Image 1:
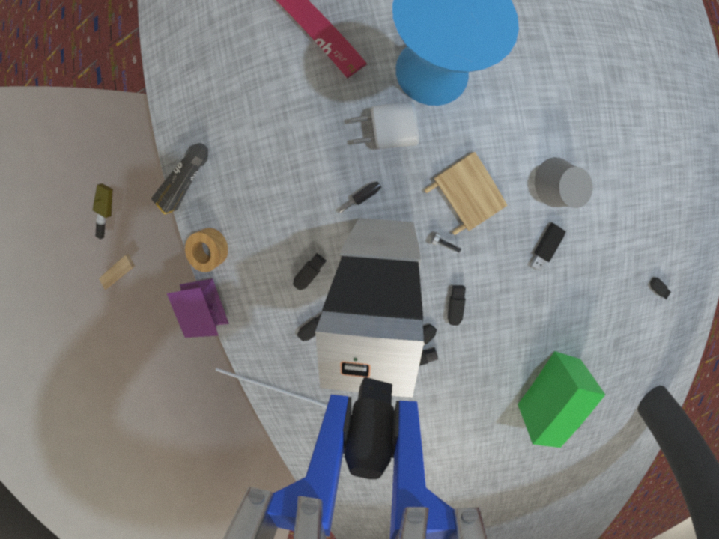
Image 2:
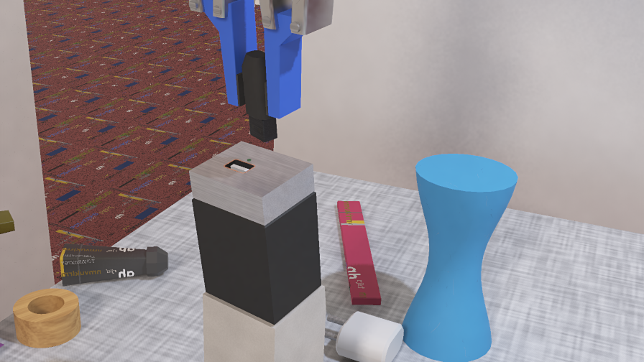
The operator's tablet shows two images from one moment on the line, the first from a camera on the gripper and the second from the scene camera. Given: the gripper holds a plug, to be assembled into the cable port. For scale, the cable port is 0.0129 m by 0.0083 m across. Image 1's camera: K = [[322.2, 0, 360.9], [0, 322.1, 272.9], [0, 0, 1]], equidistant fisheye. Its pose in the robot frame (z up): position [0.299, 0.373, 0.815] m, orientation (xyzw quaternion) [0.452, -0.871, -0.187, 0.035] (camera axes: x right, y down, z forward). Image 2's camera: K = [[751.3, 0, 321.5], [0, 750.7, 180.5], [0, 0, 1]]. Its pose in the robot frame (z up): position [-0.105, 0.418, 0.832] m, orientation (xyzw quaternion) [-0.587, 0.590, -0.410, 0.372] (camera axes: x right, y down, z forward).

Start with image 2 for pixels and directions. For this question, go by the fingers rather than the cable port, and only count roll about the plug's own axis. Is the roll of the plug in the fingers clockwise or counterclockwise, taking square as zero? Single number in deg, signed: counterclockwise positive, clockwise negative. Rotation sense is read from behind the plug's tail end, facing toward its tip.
-14

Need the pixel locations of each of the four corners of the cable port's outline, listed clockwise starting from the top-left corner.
x=223, y=166, x=235, y=159, x=255, y=166, x=243, y=173

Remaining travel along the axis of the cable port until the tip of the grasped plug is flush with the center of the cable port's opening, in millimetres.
15 mm

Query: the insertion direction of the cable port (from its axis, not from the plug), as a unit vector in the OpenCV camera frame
[0.05, 0.87, 0.49]

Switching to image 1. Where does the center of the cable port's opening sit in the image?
x=355, y=369

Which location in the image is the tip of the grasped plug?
x=375, y=385

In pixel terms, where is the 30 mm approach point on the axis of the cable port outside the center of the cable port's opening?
x=345, y=422

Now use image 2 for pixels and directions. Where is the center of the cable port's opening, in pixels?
x=239, y=166

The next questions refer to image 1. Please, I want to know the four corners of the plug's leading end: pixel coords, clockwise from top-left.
x=364, y=375, x=393, y=383, x=387, y=394, x=358, y=387

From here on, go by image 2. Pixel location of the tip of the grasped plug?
x=263, y=136

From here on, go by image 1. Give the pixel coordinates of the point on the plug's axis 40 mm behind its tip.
x=366, y=472

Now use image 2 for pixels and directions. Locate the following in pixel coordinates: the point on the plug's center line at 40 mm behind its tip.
x=256, y=55

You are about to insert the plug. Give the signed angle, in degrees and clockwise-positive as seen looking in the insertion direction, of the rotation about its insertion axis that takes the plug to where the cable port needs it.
-14°

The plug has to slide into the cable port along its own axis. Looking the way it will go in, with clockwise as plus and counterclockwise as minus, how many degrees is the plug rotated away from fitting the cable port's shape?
+14°

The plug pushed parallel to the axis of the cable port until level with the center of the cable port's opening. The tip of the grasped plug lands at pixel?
x=266, y=165

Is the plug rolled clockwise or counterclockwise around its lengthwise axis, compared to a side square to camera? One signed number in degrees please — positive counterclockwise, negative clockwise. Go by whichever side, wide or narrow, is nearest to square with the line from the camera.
33

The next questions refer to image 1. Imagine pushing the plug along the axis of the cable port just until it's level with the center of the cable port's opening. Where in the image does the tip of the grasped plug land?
x=378, y=359

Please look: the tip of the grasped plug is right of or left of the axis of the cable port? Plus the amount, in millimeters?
Right, 10 mm

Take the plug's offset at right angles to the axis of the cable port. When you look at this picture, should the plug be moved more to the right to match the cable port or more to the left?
left
